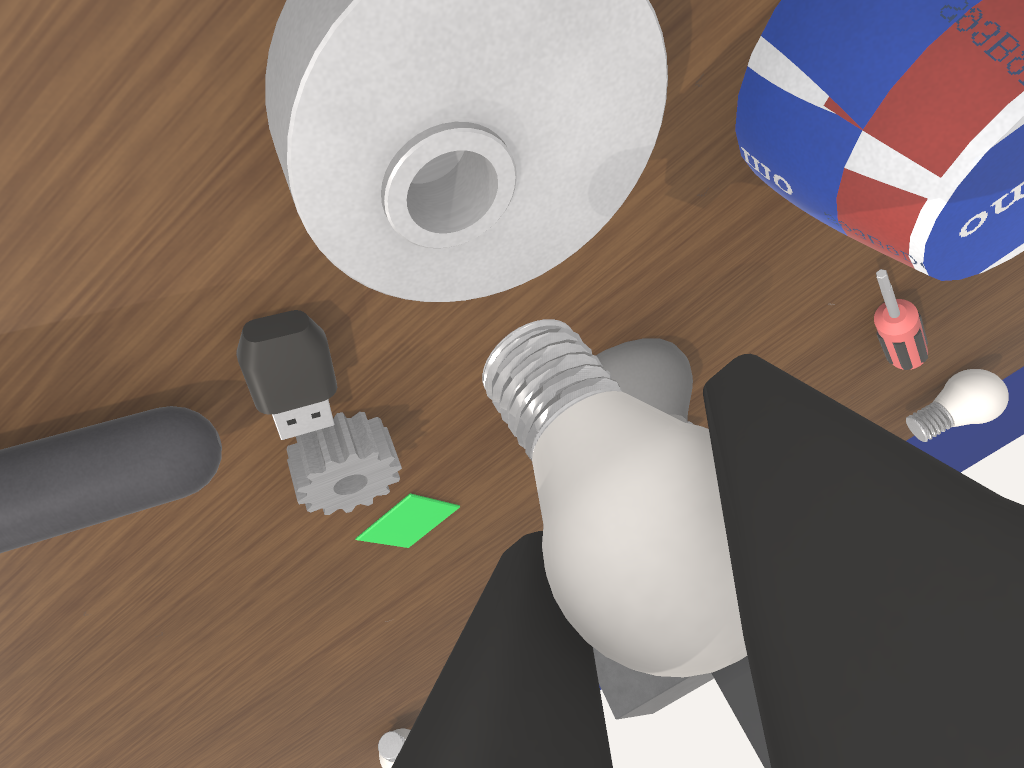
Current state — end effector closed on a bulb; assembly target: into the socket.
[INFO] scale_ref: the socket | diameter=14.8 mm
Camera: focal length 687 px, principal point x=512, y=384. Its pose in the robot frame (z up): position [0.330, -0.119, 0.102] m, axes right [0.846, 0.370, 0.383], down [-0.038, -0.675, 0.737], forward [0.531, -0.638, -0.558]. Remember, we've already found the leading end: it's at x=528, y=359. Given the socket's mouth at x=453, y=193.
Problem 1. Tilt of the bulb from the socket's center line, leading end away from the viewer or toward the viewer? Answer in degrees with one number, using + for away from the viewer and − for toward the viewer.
3
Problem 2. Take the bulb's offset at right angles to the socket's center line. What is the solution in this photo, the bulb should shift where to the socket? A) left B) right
B
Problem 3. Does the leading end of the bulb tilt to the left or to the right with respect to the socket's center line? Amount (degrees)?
Left, 6°
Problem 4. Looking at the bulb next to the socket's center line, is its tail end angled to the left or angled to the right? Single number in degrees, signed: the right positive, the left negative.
6
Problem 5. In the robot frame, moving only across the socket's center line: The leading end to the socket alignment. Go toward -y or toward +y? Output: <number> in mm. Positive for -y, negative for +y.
-2.4
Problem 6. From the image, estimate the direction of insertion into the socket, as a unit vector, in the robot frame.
[0.00, 0.00, -1.00]
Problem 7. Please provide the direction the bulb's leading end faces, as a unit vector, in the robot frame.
[-0.04, -0.11, -0.99]
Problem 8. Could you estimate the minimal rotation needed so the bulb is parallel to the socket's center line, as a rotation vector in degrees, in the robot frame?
[6, -2, 0]
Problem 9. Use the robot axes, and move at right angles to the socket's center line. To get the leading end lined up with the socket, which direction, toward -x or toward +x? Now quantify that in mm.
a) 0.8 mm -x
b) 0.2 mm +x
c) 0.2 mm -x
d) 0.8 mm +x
d
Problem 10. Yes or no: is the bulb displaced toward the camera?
No
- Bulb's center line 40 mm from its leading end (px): x=730, y=632
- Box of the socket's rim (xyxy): [406, 150, 497, 233]
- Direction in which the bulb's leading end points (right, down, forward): [-0.46, -0.66, 0.60]
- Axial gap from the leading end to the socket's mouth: 33.0 mm
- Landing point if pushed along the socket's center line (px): x=443, y=206
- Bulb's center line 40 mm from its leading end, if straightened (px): x=694, y=659
